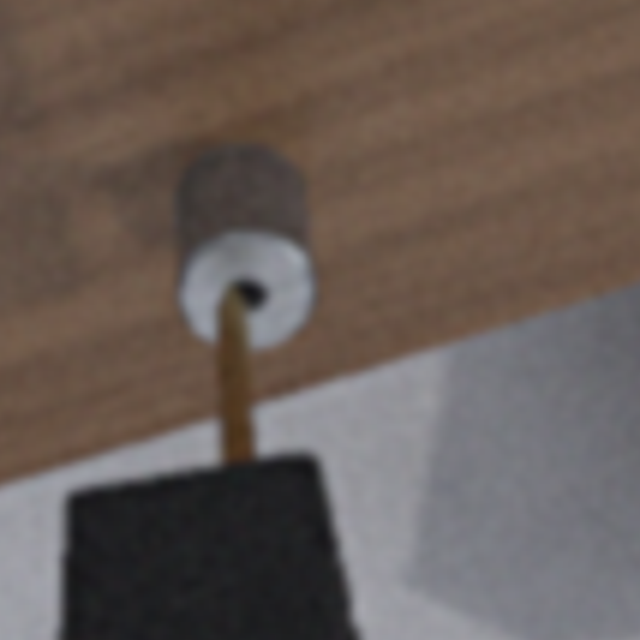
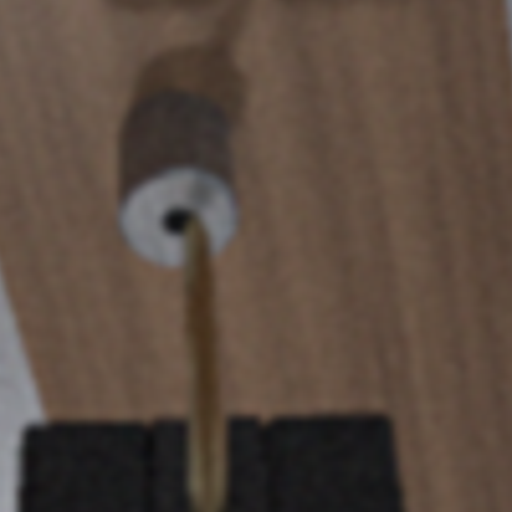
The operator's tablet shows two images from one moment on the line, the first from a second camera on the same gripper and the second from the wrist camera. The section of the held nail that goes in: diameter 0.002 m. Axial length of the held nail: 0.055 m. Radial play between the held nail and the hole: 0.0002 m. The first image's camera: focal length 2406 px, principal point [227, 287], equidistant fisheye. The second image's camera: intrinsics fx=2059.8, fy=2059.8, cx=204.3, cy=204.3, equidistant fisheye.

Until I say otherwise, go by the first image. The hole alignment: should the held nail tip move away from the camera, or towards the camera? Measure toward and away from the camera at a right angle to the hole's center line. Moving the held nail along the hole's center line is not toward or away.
away

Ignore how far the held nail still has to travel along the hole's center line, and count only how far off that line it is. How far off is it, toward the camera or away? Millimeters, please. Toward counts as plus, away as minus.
+1 mm

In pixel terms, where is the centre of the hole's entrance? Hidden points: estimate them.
[247, 296]

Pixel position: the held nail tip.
[230, 283]

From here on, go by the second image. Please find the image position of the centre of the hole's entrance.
[178, 221]

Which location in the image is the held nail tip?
[196, 212]

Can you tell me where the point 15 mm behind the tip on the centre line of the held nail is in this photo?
[201, 349]

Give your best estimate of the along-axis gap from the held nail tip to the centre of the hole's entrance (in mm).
0 mm

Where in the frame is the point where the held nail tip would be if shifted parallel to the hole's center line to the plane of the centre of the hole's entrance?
[195, 211]

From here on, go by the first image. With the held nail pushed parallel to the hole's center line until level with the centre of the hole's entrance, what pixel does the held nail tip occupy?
[229, 281]
